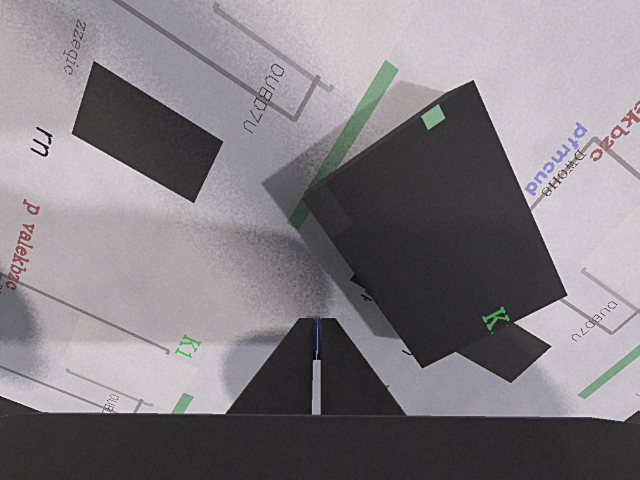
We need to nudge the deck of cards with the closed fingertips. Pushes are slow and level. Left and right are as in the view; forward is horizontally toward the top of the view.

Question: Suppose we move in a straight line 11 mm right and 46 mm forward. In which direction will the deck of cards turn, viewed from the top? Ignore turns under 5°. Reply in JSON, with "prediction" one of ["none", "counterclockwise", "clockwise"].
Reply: {"prediction": "clockwise"}

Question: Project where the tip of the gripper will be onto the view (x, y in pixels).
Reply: (346, 217)
